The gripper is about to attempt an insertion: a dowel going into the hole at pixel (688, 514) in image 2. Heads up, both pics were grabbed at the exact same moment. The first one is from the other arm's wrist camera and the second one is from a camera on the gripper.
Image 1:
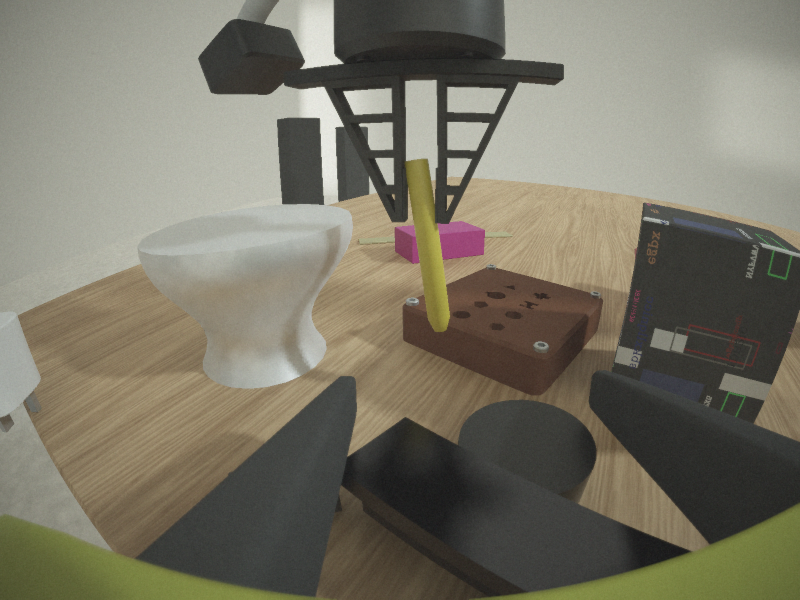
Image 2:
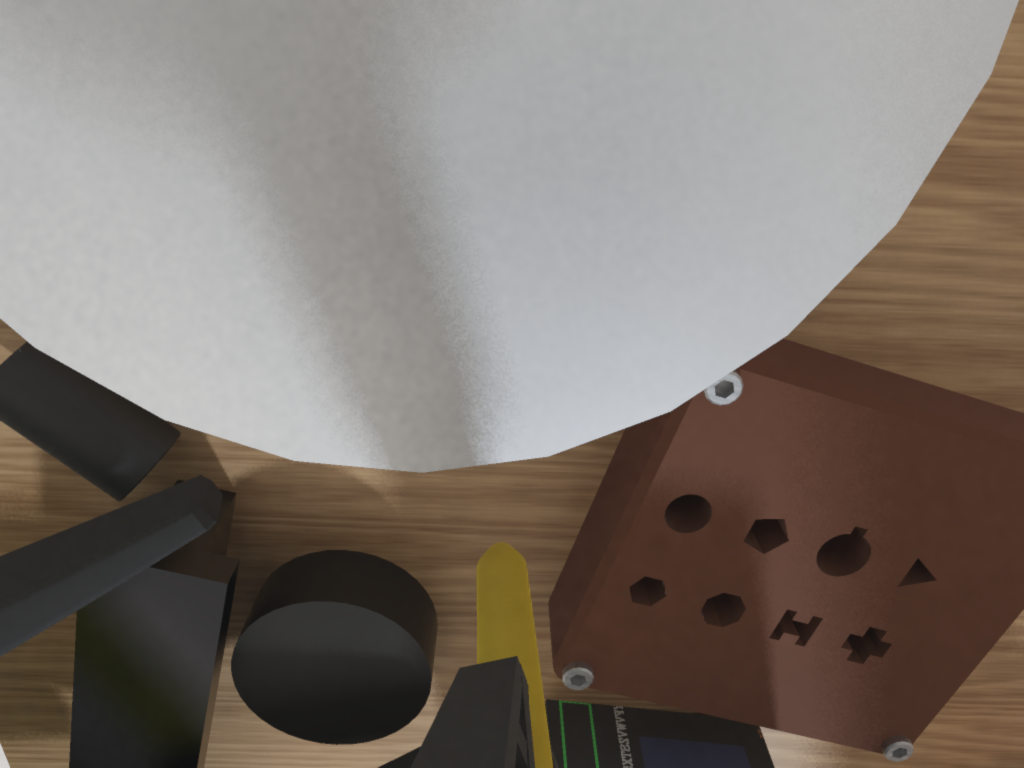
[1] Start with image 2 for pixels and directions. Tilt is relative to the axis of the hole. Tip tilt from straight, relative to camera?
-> 9.4° away from the camera.
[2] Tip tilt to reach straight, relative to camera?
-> 9.4° toward the camera.
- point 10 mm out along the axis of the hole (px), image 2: x=700, y=546
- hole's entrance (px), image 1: x=461, y=314
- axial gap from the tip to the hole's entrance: 9.1 mm
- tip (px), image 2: x=500, y=554
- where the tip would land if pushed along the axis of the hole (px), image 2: x=501, y=524
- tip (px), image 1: x=440, y=329
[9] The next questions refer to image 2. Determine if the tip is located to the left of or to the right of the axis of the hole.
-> left
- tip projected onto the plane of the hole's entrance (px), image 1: x=439, y=349
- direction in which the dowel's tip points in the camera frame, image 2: [-0.05, -0.28, 0.96]
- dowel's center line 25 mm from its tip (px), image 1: x=432, y=270
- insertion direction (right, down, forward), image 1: [0.01, 0.92, 0.40]
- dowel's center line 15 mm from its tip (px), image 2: x=503, y=600
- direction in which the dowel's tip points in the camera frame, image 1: [0.15, 0.94, 0.29]
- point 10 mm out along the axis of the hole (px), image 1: x=462, y=296
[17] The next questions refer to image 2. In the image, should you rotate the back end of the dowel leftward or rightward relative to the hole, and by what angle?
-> Leftward, 4.1°
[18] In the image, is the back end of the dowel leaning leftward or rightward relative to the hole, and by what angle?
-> Rightward, 4.1°
